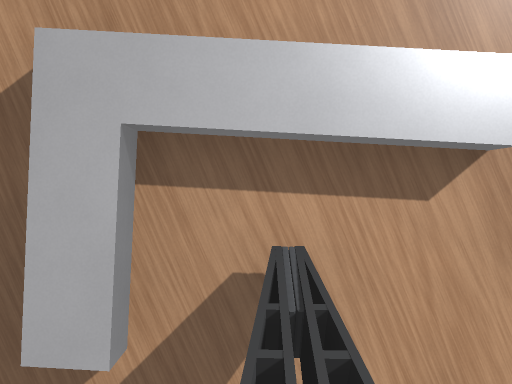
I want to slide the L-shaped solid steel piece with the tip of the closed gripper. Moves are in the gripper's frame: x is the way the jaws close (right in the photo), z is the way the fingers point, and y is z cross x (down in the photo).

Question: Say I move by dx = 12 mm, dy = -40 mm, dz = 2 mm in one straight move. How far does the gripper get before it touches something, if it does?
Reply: All the way

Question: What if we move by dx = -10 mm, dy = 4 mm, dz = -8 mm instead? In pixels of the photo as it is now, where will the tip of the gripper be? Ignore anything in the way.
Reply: [257, 292]

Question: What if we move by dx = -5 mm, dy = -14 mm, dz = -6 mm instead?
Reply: [272, 243]

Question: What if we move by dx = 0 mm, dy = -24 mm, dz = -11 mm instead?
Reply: [293, 222]

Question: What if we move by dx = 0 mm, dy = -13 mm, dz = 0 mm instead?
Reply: [288, 233]
